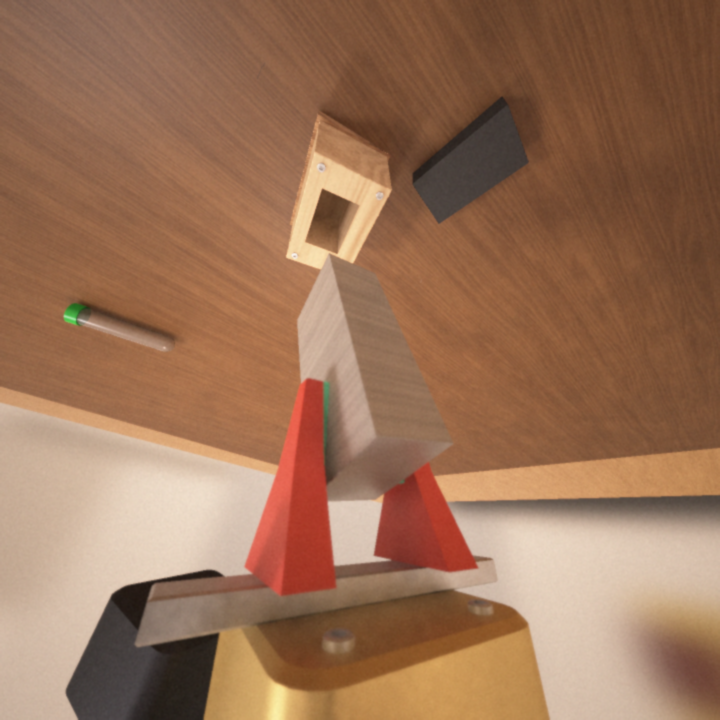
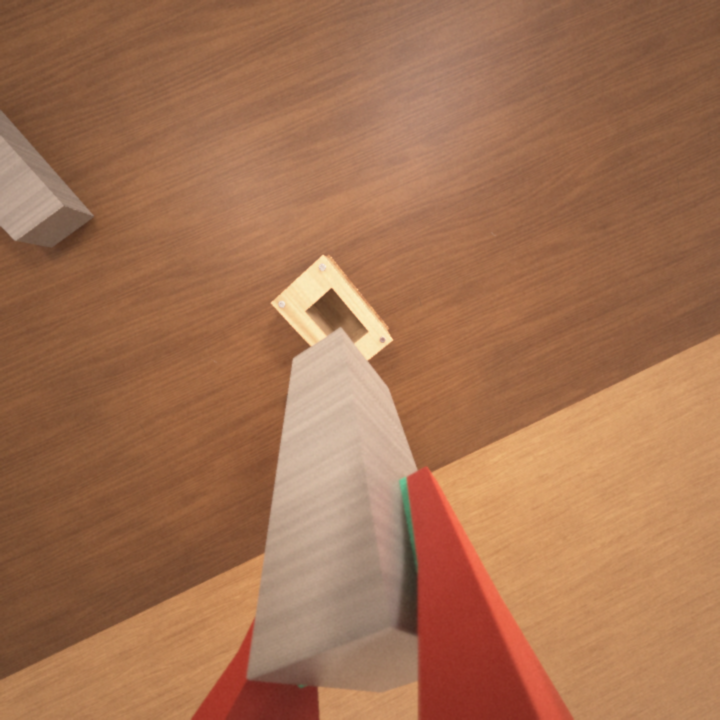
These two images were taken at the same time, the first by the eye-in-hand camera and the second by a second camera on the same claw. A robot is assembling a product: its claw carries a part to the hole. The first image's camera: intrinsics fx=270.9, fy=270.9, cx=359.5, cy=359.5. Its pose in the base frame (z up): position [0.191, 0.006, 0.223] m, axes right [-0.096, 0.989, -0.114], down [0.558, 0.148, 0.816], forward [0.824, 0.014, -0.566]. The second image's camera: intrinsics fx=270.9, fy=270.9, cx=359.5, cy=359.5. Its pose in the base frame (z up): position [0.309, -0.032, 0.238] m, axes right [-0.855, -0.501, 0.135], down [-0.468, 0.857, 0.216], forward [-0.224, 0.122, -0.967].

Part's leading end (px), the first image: (334, 297)
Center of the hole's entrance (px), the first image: (330, 224)
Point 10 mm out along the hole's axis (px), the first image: (330, 233)
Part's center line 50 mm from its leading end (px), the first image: (352, 373)
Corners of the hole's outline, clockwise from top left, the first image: (321, 188), (359, 205), (337, 254), (304, 242)
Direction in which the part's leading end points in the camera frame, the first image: [-0.19, -0.72, 0.67]
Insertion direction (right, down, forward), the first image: [-0.02, -0.85, 0.52]
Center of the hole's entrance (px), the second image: (337, 321)
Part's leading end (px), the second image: (343, 373)
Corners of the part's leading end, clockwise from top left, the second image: (293, 358), (340, 326), (388, 387), (345, 412)
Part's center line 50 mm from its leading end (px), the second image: (357, 473)
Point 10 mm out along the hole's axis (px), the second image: (336, 324)
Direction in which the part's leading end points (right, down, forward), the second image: [-0.13, -0.53, 0.84]
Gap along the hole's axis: 76.6 mm
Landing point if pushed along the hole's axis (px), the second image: (347, 335)
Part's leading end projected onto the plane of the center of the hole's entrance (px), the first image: (338, 209)
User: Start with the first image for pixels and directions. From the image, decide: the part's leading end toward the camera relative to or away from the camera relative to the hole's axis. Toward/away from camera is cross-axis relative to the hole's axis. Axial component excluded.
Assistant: Toward
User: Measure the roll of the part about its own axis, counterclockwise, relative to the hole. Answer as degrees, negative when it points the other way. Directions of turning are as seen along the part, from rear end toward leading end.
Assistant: -6.0
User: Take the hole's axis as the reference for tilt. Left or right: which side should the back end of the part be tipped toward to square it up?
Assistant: Left
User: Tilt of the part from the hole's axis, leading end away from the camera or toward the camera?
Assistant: Away
